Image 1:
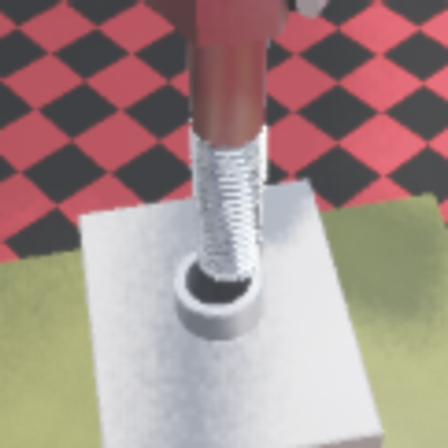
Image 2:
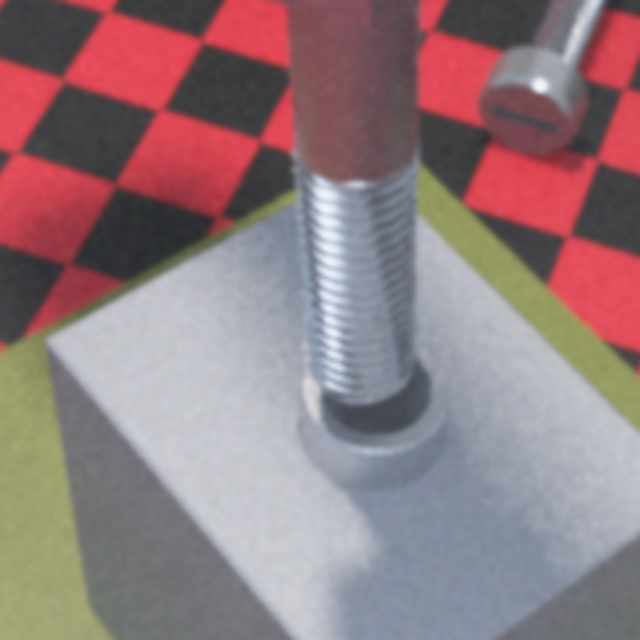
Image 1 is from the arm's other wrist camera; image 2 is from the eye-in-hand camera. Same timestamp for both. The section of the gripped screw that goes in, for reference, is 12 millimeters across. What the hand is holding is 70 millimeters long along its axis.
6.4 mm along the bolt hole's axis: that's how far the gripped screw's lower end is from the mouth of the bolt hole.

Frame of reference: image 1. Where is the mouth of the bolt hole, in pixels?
[218, 278]

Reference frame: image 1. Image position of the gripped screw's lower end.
[228, 256]

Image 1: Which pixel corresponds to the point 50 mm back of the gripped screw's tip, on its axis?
[227, 45]

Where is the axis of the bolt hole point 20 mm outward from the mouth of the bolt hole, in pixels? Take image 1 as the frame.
[210, 206]

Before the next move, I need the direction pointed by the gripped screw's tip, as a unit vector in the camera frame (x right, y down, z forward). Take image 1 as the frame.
[-0.02, 0.60, 0.80]

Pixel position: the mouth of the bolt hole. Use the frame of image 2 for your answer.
[376, 388]

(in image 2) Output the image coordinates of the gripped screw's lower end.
[360, 362]

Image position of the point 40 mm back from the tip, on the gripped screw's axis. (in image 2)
[355, 99]

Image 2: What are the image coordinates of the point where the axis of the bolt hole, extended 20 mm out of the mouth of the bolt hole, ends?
[386, 276]

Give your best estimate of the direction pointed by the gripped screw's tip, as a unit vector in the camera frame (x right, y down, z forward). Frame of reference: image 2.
[-0.01, 0.57, 0.82]

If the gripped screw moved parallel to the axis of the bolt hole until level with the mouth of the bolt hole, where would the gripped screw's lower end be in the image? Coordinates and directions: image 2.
[357, 395]

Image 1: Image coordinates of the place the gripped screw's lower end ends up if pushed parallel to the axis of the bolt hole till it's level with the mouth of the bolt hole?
[230, 278]

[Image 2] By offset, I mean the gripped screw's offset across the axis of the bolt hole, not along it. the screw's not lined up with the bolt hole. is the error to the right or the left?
to the left

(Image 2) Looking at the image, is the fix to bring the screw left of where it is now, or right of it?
The fix is to bring it right.

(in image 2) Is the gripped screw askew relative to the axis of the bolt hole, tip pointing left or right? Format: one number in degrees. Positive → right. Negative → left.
3

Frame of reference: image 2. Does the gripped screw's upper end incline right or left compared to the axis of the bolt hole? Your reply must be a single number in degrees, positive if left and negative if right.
3

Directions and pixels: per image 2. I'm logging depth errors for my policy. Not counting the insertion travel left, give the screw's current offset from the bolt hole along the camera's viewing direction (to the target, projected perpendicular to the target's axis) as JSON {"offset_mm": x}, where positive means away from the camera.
{"offset_mm": -1}
